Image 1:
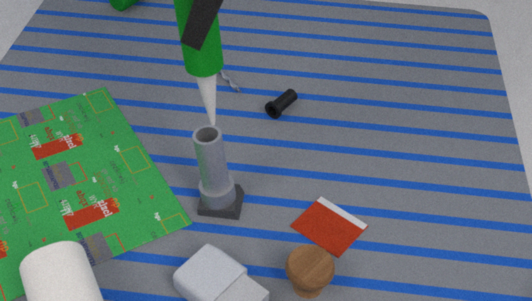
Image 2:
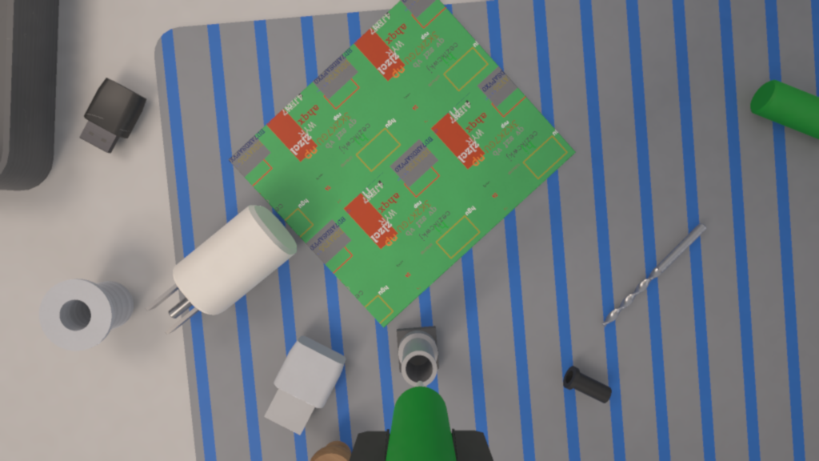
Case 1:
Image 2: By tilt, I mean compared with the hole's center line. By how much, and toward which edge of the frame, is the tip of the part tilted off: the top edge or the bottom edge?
1.7° toward the top edge
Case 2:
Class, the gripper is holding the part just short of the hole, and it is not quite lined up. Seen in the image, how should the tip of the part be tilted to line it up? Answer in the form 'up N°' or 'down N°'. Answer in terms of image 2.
down 1.7°
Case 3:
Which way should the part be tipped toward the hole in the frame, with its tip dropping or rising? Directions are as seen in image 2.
dropping
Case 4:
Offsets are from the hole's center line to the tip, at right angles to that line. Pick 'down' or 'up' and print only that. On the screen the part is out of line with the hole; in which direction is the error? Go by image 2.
down
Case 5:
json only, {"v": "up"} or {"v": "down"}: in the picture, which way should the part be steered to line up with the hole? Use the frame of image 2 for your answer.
{"v": "up"}
